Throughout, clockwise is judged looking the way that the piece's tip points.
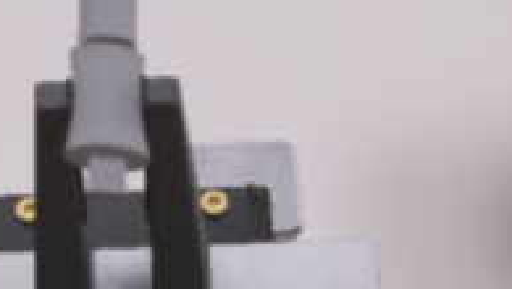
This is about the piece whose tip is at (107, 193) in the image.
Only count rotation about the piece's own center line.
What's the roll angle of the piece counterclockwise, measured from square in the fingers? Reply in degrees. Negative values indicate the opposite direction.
10
